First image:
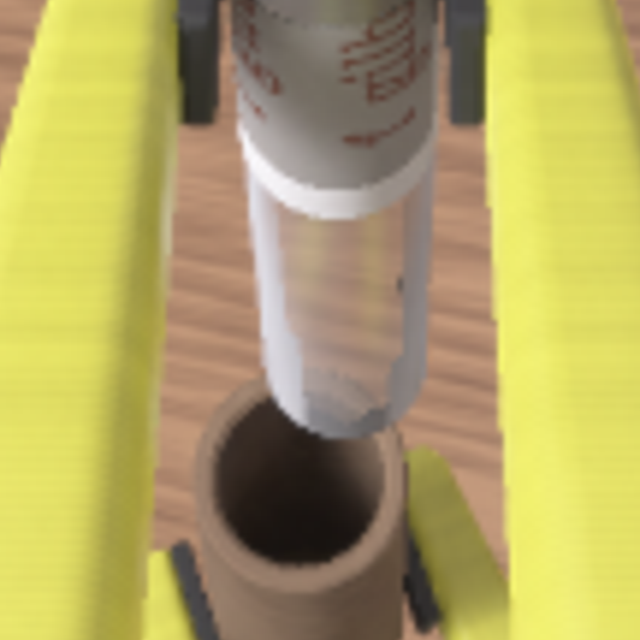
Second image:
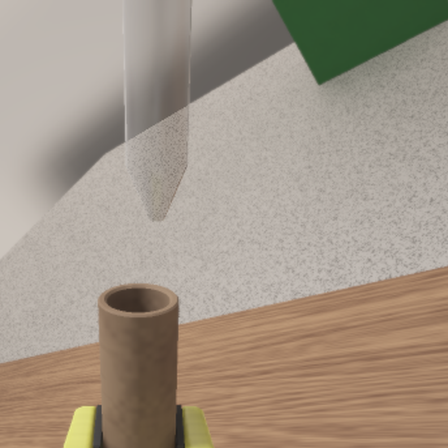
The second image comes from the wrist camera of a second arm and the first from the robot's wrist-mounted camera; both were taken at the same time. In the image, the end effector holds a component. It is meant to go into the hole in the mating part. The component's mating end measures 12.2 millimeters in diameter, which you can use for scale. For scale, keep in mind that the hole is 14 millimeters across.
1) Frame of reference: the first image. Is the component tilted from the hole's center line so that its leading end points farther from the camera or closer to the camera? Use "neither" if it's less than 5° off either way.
neither
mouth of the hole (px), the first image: (300, 475)
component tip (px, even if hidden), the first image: (347, 401)
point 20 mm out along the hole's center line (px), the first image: (295, 397)
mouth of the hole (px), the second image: (138, 298)
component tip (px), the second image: (156, 219)
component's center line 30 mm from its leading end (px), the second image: (157, 60)
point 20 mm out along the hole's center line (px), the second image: (138, 208)
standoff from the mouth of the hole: 18.1 mm
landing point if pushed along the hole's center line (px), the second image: (155, 300)
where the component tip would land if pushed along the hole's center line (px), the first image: (348, 472)

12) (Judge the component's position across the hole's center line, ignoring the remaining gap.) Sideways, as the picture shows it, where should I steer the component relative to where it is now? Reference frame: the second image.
Further left

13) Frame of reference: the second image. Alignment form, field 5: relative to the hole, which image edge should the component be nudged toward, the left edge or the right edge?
Left edge
